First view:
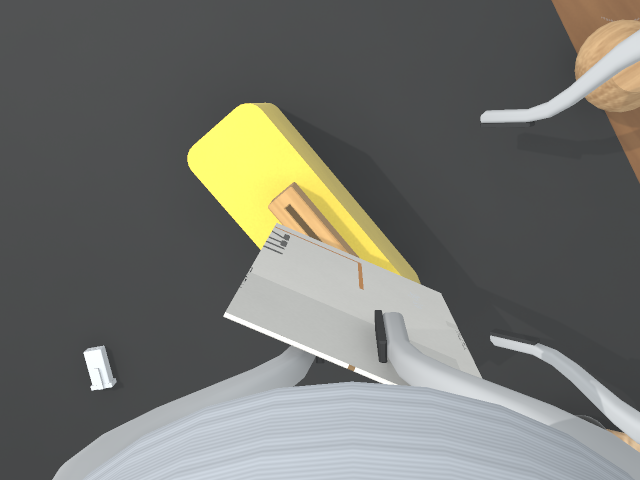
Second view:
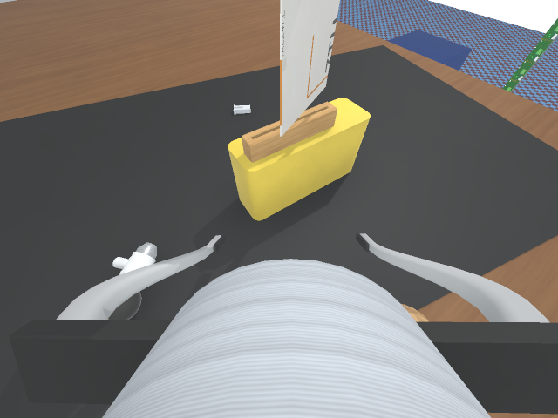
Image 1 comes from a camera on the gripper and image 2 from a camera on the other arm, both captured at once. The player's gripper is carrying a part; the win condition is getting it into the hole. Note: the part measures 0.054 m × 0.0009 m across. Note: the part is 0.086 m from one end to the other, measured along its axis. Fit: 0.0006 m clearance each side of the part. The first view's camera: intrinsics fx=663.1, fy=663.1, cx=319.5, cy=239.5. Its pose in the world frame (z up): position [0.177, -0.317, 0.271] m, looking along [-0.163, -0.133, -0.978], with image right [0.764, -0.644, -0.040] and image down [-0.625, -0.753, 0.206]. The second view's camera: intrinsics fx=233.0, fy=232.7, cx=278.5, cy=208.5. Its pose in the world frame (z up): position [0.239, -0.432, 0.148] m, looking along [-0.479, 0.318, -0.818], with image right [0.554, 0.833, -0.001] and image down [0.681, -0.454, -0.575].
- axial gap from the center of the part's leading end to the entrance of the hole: 11 mm
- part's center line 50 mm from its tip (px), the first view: (362, 310)
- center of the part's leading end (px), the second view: (305, 109)
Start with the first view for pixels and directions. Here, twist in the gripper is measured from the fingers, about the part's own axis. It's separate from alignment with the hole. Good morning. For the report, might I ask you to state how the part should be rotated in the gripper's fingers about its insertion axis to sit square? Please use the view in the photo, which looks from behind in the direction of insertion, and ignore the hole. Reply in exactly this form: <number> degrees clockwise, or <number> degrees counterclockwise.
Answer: 25 degrees counterclockwise
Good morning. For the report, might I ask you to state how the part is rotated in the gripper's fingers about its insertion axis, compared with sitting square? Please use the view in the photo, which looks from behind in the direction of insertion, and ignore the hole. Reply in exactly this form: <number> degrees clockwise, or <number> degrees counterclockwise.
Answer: 25 degrees clockwise
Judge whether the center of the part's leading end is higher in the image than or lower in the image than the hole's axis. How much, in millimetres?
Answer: higher, 7 mm
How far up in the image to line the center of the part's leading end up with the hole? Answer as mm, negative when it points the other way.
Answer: -7
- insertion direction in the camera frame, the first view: [0.04, -0.21, 0.98]
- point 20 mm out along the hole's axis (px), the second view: (293, 87)
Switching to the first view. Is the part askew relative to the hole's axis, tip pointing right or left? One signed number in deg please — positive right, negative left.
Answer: 0
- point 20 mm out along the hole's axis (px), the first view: (343, 289)
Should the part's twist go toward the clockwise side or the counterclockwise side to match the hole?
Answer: clockwise
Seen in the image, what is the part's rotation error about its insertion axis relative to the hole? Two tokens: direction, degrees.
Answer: anticlockwise 27
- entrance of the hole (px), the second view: (292, 121)
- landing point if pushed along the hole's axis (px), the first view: (358, 251)
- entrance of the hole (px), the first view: (343, 272)
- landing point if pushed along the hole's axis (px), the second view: (303, 126)
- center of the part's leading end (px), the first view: (358, 259)
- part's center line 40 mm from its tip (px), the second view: (314, 16)
